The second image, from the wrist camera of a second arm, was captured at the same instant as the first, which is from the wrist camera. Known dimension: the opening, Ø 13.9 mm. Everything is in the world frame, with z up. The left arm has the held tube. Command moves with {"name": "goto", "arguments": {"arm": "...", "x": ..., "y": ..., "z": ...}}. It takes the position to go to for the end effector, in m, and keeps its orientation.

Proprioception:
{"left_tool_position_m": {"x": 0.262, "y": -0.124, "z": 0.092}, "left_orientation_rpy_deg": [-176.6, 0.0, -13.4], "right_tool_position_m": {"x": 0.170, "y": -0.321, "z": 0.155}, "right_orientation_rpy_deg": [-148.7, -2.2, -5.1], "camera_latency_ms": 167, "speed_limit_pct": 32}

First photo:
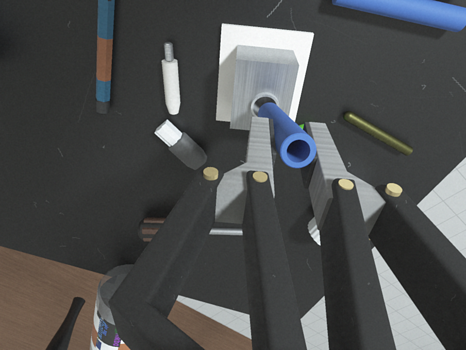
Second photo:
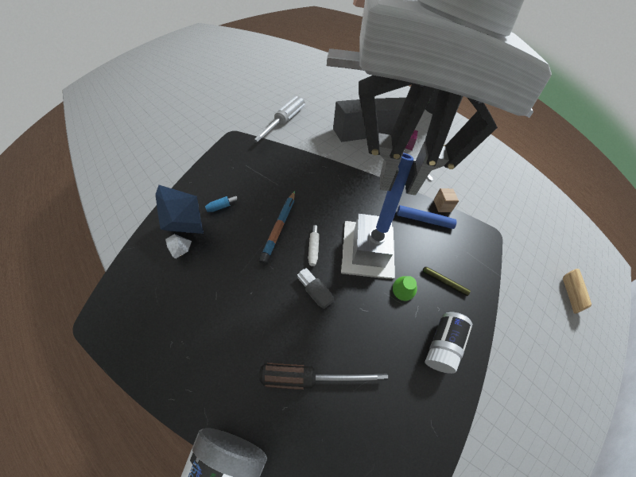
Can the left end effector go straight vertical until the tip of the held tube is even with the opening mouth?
{"name": "goto", "arguments": {"arm": "left", "x": 0.262, "y": -0.124, "z": 0.082}}
